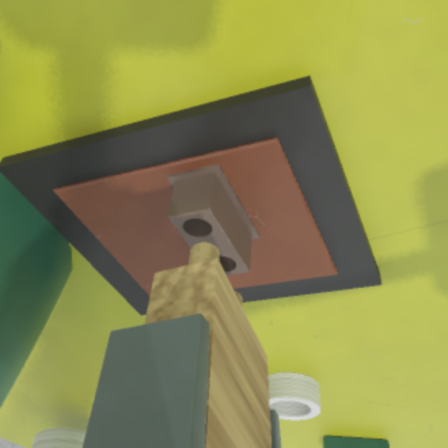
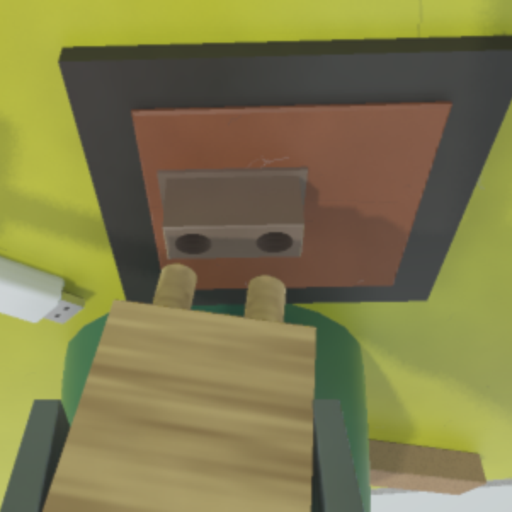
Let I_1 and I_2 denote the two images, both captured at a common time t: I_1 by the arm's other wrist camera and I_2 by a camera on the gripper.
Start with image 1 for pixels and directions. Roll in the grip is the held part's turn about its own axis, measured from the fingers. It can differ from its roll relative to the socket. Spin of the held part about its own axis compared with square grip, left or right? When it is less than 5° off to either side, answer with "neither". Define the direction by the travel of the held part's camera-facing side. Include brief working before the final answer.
Across its tip, its midline runs from (204,278) to (230,272)
Square in the fingers, that would run from (204,278) to (229,272)
So it's rolled about 1° right
Final answer: neither
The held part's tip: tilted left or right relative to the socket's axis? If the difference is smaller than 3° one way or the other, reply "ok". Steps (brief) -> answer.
Tip at (217,275)
30 mm back along its center line: (210,381)
If it were straight, that would be at (203,393)
The difference has a component of 6.0 px right
At about 4.51 px/mm, that's 6.0 / 4.51 = 1.3 mm
Its back end leans asin(1.3 / 30) = 2° that way, so its tip points left
Final answer: ok
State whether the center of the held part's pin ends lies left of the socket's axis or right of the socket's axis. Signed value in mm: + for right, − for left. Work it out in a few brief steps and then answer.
Tip at (217,275), socket at (210,246)
Gap along the axis ≈ 11.7 mm
Pushed straight in, it lands at (221,239)
Its miss has a component of 9.8 px right
Scale that way ≈ 3.42 px/mm
Offset = 9.8 / 3.42 = 2.9 mm
Final answer: 2.9
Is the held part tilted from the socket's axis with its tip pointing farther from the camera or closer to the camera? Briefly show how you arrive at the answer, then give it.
If it were straight, the held part would be seen about 59° from end-on
It's seen about 48° from end-on
Its back end leans 59 - 48 = 11° closer to the camera, so its tip points farther from the camera
Final answer: farther
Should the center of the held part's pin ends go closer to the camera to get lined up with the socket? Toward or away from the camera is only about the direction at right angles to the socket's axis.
no
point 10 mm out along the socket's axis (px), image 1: (206,276)
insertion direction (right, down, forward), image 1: [0.09, -0.66, 0.75]
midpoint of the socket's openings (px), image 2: (233,243)
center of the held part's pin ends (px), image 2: (223,279)
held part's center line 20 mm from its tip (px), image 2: (207,368)
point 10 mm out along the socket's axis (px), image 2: (234,282)
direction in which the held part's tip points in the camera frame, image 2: [0.15, -0.60, 0.79]
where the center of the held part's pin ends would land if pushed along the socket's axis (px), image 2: (222,232)
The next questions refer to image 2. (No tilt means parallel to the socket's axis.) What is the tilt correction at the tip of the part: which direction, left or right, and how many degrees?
Left, 9°
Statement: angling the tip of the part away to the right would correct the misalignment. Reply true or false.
false
